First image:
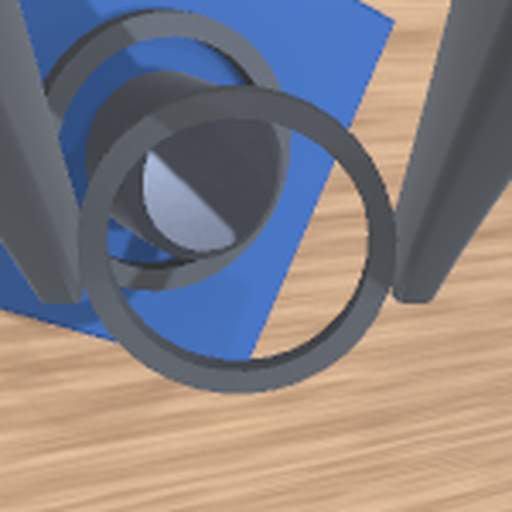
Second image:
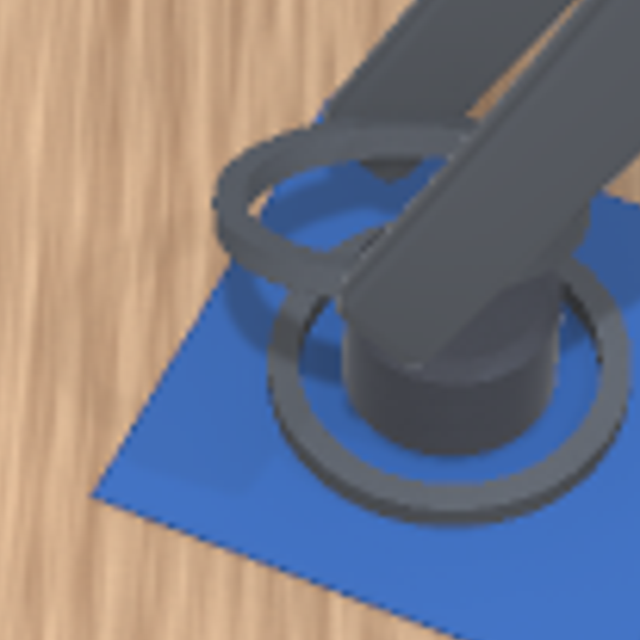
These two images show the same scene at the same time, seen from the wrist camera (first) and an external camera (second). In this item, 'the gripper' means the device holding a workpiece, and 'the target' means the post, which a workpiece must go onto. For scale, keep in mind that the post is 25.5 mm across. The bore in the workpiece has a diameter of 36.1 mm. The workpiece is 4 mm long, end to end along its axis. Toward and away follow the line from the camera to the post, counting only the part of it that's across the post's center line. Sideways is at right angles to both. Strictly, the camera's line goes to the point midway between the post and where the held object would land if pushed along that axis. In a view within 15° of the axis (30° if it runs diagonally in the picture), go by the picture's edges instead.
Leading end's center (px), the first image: (238, 241)
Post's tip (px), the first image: (212, 178)
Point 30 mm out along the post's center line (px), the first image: (319, 233)
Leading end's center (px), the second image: (402, 221)
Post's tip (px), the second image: (453, 285)
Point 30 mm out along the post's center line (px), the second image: (461, 127)
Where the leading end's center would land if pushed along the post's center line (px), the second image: (400, 276)
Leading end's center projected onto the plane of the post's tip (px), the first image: (203, 221)

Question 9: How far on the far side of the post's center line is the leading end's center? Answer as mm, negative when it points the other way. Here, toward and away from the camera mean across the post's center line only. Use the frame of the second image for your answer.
0.9

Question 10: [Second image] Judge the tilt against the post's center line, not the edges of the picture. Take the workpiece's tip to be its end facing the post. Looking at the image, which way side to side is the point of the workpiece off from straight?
Right

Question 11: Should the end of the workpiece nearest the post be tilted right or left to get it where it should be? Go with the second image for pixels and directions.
left

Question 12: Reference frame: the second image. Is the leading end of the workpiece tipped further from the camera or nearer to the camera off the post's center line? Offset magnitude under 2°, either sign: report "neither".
Nearer
